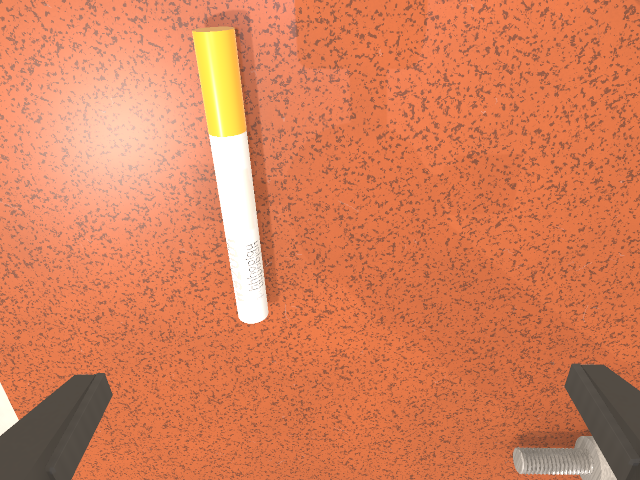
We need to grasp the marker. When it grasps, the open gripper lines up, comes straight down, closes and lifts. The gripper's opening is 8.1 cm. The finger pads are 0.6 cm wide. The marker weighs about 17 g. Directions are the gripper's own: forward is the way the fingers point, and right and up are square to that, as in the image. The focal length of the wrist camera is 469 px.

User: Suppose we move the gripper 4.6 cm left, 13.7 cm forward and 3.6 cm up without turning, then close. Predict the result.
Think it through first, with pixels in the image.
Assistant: Open fingertips: [106, 52] and [311, 44]
Their height above the table: 0.8 cm
Way in: clear.
The fingers overlap it by 0.8 cm from their tips.
Width at the pads: 1.5 cm
Once gripped, the pads press on it about 5° from head-on.
Weight: about 17 g
Center of mass: [236, 194], 6.2 cm horizontally from the middle of where it's gripped
The pads can hold that.
Answer: It's held firmly, and lifts cleanly.
